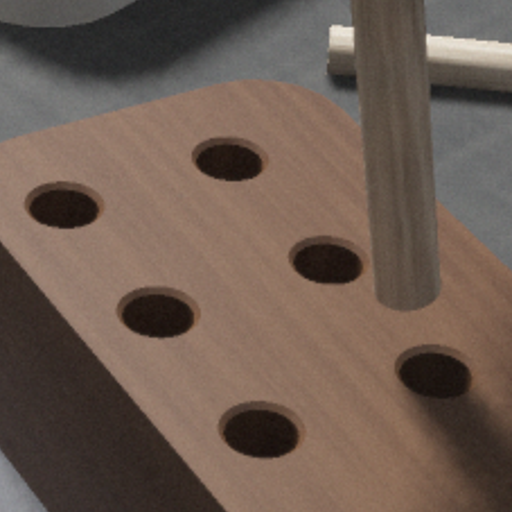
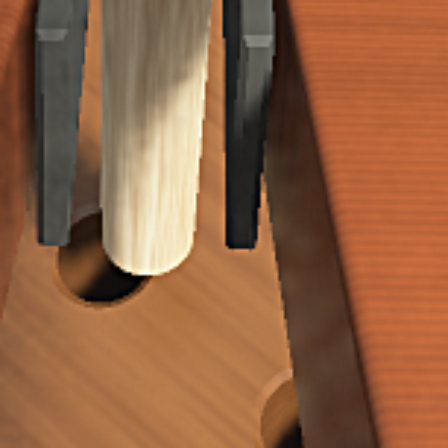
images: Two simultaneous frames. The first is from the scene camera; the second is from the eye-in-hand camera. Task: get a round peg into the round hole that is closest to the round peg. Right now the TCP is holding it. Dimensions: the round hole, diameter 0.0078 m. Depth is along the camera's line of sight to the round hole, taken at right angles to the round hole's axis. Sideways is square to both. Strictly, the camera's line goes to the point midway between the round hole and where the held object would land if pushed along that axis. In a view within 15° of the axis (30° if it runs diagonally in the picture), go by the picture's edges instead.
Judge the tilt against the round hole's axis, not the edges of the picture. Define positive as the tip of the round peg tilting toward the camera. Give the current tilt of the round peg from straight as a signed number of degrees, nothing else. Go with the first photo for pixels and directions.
-5
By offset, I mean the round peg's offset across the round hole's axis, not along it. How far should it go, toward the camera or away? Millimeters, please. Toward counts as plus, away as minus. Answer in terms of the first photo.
+2.5 mm
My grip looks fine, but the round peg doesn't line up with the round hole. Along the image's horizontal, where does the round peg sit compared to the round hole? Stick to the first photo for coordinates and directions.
To the left of it.
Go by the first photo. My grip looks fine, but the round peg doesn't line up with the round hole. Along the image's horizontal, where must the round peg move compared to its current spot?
To the right of it.
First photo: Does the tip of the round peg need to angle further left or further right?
Further left
